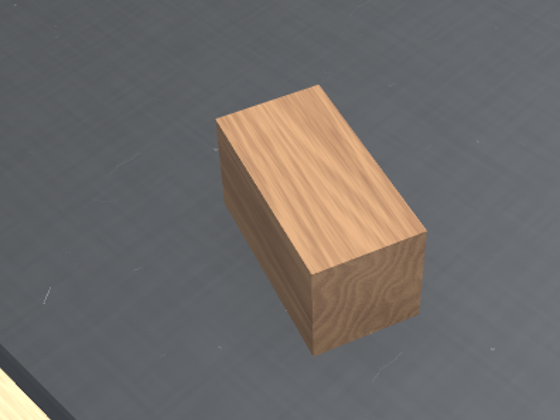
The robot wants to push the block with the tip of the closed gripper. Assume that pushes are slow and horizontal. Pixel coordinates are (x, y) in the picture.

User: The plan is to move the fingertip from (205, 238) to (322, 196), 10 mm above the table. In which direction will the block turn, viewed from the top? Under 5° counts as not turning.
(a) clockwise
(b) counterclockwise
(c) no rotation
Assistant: a

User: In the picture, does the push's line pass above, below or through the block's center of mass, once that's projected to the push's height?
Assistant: Above it

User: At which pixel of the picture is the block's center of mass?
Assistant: (316, 215)

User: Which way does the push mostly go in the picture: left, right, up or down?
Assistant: right
